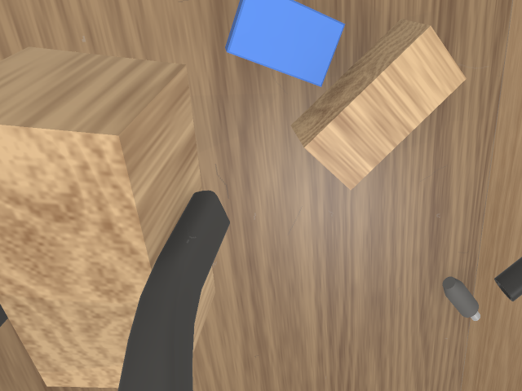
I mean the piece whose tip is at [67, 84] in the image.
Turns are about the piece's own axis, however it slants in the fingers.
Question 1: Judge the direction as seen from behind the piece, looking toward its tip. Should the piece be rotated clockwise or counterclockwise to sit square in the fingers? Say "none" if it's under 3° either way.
counterclockwise

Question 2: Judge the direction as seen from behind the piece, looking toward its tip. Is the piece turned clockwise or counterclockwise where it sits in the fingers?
clockwise
